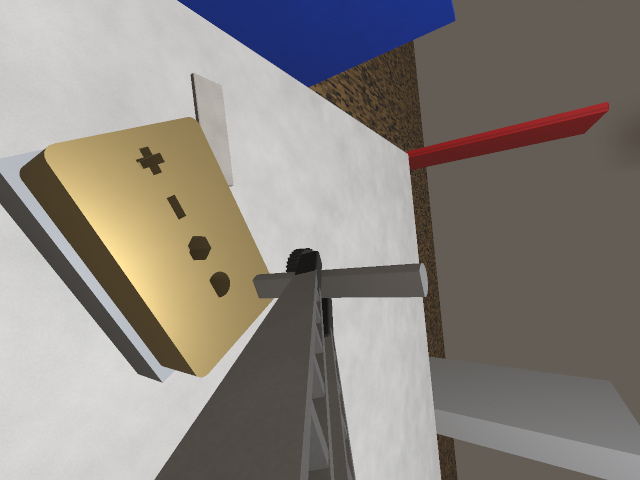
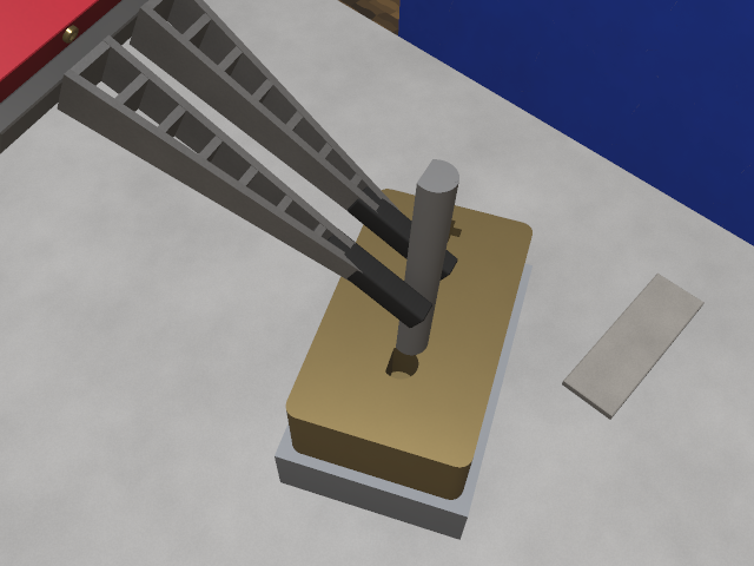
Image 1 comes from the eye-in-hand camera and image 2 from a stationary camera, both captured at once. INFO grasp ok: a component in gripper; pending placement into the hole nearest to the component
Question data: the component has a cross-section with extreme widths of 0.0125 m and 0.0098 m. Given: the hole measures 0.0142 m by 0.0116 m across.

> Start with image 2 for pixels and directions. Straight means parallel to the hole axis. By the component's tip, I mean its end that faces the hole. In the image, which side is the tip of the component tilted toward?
Left

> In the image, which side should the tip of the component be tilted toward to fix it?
Right

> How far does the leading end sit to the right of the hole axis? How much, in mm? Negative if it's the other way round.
3.1

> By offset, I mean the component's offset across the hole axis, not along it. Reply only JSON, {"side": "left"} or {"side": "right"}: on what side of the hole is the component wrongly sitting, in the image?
{"side": "right"}

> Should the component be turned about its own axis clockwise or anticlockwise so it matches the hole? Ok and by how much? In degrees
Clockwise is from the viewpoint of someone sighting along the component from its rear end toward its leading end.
anticlockwise, 9.1 degrees

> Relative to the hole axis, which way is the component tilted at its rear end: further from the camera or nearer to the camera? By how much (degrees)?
further, 1.1 degrees

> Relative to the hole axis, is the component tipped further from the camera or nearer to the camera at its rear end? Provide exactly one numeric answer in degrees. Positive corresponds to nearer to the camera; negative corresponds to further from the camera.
-1.1

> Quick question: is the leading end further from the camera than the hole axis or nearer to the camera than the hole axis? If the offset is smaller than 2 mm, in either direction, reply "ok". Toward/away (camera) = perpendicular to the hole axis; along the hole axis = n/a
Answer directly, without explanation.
nearer

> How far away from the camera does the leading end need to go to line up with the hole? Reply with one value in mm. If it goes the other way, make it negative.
4.9
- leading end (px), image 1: (260, 286)
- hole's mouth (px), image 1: (219, 284)
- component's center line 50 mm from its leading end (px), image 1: (344, 282)
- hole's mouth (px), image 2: (400, 363)
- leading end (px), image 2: (410, 340)
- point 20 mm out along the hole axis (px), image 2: (402, 335)
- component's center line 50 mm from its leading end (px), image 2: (424, 252)
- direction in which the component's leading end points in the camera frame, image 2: [-0.05, 0.58, 0.81]
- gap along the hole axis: 25.3 mm
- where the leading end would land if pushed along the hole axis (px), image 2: (407, 374)
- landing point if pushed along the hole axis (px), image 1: (228, 285)

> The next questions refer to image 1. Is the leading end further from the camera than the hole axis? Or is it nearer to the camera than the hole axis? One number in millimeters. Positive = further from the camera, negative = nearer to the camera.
5.7

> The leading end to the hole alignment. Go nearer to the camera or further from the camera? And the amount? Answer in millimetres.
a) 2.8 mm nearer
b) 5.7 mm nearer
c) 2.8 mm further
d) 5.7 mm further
b
